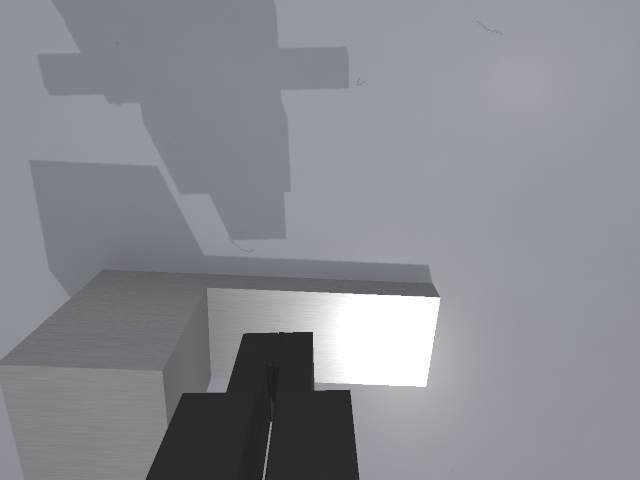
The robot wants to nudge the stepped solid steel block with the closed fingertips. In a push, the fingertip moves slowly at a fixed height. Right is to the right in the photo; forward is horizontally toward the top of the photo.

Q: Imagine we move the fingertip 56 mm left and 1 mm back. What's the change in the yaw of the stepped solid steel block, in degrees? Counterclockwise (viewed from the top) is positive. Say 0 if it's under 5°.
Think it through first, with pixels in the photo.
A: The push goes from (279, 358) to (129, 360).
In the photo, it goes mostly left.
The center of mass is at (192, 352). Projected to the push's height, it's at (173, 393).
The push's line passes above the center of mass.
Pushing left, above the center of mass, turns it counterclockwise.
Answer: 8
